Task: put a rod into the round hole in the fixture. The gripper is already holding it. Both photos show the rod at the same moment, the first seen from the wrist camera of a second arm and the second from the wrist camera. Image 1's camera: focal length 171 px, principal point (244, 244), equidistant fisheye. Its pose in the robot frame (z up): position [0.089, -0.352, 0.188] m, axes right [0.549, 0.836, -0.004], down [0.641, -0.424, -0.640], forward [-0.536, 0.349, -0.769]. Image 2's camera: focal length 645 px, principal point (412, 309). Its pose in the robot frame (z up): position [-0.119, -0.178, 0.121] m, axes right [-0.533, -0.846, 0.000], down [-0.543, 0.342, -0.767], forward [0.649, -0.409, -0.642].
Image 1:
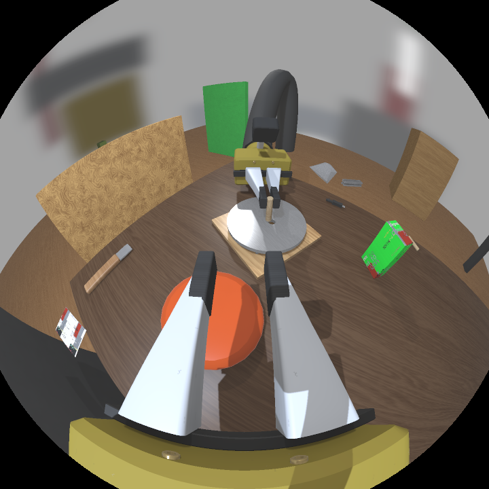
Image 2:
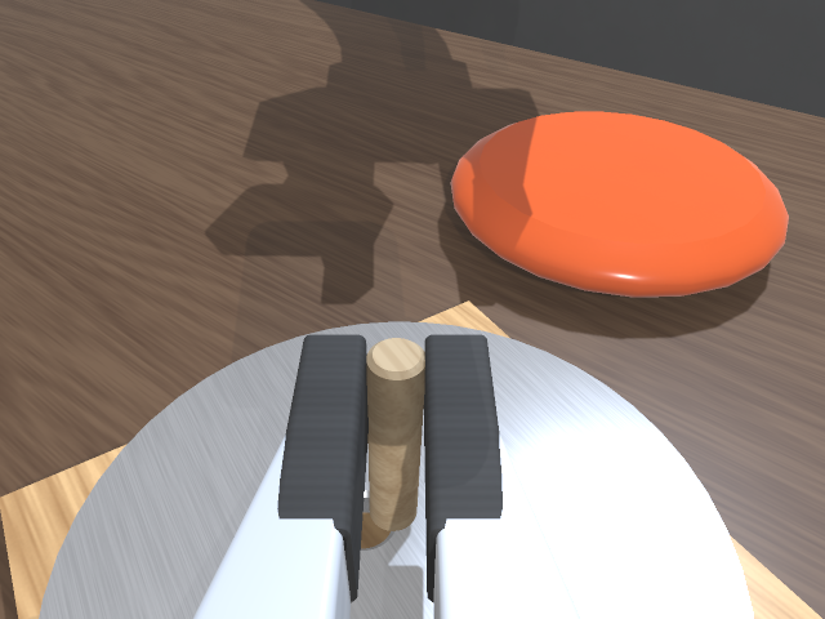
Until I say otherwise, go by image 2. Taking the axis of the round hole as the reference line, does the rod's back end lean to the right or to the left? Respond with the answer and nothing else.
right

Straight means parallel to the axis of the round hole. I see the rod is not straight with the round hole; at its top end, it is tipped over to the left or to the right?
It is tipped to the right.

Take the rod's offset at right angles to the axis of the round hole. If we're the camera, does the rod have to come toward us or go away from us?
away from us

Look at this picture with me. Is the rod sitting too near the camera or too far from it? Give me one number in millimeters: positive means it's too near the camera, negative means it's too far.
+1 mm

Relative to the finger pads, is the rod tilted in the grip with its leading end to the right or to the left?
left

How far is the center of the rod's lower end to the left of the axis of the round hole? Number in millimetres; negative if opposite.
-6

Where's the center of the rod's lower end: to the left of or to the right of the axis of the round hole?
right
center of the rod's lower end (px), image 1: (268, 220)
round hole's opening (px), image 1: (271, 221)
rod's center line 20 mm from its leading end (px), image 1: (269, 210)
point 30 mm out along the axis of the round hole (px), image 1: (274, 206)
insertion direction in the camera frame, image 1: [0.00, 0.64, 0.77]
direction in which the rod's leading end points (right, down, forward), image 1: [0.03, 0.64, 0.77]
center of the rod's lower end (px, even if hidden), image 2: (393, 512)
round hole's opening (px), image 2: (364, 519)
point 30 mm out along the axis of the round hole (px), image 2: (355, 419)
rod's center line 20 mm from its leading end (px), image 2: (394, 447)
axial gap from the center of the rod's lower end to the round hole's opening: 3 mm
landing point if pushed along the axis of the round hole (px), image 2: (393, 520)
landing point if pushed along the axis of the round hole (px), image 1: (268, 221)
